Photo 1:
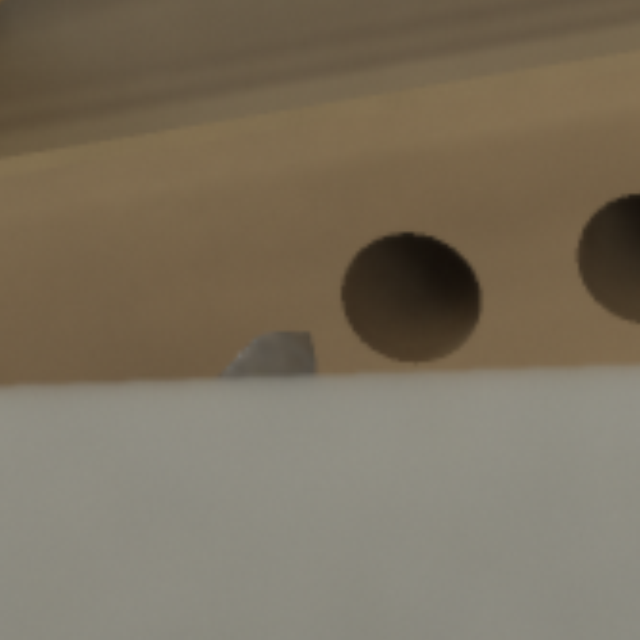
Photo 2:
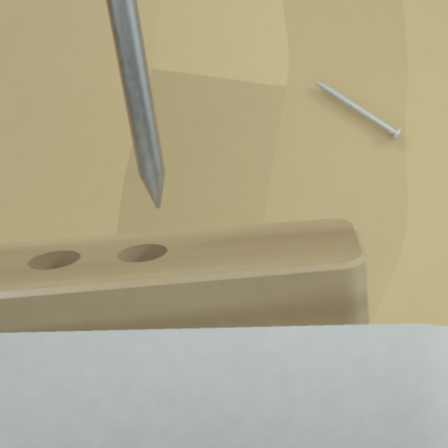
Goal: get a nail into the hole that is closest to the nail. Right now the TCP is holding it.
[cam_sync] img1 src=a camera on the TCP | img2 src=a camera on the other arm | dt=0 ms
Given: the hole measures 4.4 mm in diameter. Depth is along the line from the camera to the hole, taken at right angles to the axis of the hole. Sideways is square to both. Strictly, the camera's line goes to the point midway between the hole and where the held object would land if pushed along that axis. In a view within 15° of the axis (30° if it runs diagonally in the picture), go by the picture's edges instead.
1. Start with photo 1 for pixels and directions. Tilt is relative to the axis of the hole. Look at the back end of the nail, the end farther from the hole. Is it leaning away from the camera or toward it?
Toward it

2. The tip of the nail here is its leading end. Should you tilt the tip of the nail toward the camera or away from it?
toward

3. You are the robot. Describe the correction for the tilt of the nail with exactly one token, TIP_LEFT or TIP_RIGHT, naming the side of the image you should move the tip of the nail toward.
TIP_LEFT

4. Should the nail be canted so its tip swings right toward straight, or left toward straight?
Left

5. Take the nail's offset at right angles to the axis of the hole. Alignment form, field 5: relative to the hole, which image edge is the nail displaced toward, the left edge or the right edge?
Left edge
